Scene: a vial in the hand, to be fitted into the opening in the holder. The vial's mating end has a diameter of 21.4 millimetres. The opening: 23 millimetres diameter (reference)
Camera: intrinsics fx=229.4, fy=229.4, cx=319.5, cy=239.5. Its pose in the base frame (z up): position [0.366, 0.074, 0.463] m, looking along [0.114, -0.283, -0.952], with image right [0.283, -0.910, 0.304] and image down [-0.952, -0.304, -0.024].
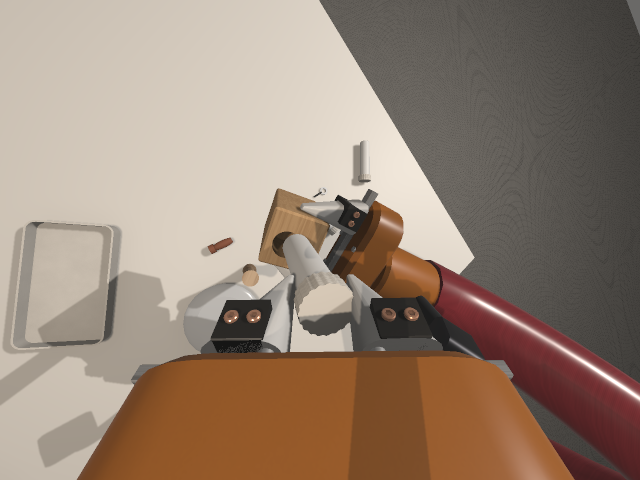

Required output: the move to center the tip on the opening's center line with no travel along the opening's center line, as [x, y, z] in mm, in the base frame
[-2.1, 7.0, -1.0]

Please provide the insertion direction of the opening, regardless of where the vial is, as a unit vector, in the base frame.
[0.42, 0.00, -0.91]

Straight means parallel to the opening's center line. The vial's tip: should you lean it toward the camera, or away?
toward

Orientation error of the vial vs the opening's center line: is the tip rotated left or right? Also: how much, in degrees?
6 degrees left

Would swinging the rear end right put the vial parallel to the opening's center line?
no

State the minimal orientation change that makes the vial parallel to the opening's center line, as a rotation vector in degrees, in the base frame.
[-3, -7, -2]
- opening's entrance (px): (286, 245)
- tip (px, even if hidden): (296, 246)
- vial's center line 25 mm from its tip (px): (302, 258)
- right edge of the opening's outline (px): (301, 243)
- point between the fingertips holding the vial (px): (320, 281)
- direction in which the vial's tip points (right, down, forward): [-0.26, -0.30, 0.92]
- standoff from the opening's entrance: 3.2 mm
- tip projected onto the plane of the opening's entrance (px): (296, 245)
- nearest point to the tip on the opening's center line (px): (286, 246)
